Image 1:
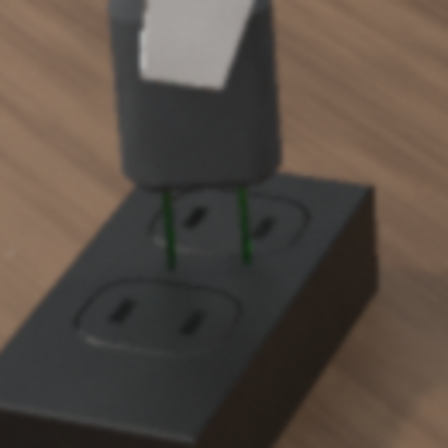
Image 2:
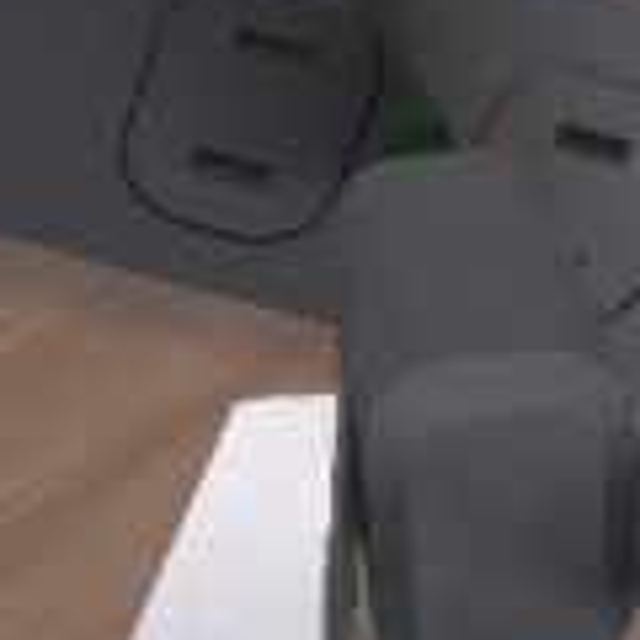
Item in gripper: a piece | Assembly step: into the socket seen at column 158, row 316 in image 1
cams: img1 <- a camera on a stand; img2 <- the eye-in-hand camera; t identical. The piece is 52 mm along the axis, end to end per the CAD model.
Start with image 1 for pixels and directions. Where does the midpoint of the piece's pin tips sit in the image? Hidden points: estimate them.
x=209, y=260

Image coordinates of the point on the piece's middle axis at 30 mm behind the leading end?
x=197, y=101

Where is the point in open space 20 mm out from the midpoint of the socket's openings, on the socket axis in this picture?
x=149, y=212

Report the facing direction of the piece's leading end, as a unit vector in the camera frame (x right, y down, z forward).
[0.08, 0.91, 0.40]

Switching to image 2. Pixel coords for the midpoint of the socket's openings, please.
x=251, y=110

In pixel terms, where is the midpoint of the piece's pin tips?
x=417, y=189

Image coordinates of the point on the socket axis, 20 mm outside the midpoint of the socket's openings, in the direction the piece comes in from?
x=248, y=216

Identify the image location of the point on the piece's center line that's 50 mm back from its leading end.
x=505, y=536

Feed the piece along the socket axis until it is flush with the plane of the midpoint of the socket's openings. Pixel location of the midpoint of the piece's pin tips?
x=416, y=182

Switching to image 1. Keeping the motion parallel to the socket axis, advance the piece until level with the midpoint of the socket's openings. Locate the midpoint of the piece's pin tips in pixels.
x=210, y=267

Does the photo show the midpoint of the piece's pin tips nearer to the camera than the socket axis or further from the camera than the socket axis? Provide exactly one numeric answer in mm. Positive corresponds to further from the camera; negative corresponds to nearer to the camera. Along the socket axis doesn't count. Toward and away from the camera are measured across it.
14.4

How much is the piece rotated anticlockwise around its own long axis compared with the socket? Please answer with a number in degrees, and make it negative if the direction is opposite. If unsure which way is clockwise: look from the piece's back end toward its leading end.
23

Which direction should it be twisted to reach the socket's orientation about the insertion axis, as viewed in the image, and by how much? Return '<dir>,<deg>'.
clockwise,23

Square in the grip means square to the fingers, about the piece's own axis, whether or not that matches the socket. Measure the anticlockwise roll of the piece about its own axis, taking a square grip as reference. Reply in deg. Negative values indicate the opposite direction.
1

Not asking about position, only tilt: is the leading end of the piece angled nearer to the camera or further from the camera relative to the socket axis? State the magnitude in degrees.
nearer, 3 degrees

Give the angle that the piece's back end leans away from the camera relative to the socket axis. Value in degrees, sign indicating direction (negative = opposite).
3

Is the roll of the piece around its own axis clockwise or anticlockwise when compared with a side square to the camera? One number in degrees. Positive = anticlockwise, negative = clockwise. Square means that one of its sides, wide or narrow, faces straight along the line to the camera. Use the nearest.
-2
